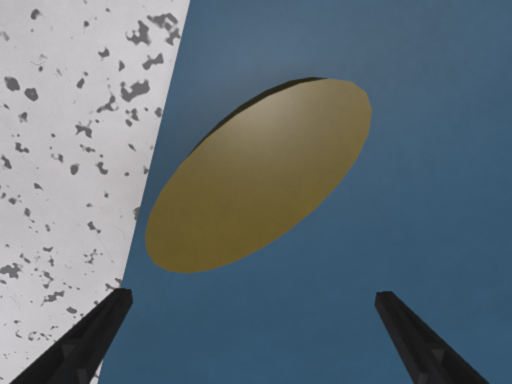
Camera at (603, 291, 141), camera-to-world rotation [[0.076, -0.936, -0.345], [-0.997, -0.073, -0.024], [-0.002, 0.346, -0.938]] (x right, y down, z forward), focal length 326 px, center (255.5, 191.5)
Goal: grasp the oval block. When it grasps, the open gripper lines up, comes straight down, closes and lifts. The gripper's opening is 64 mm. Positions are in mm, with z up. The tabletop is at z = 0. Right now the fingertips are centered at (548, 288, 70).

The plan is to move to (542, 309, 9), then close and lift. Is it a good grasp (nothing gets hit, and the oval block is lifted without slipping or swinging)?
No.

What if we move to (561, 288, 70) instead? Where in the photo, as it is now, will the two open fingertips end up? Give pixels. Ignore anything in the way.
(130, 250) and (385, 253)

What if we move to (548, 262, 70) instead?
(231, 301) and (471, 304)

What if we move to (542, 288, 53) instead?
(152, 276) and (353, 279)

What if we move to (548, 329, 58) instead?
(4, 261) and (222, 264)

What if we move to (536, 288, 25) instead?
(173, 247) and (331, 249)

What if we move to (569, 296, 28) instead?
(147, 170) and (324, 172)

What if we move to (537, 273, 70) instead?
(187, 329) and (418, 332)
